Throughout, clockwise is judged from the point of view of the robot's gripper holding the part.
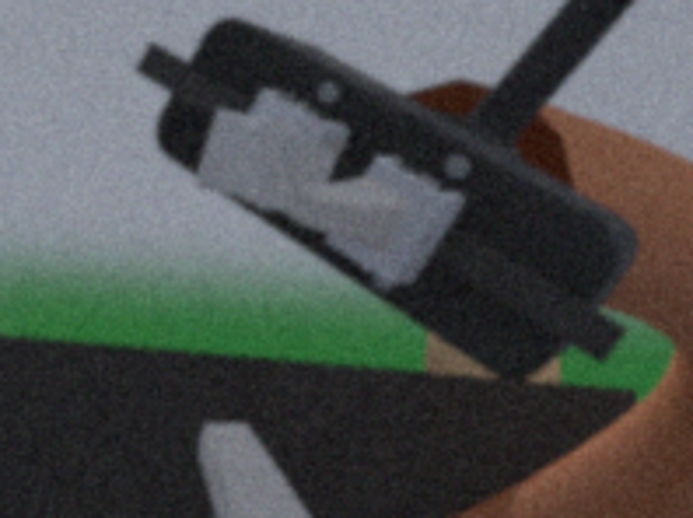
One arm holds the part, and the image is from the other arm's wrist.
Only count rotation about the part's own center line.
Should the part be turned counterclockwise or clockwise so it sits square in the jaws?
counterclockwise

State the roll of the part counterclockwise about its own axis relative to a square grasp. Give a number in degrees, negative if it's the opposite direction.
-16

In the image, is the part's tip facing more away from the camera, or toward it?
toward
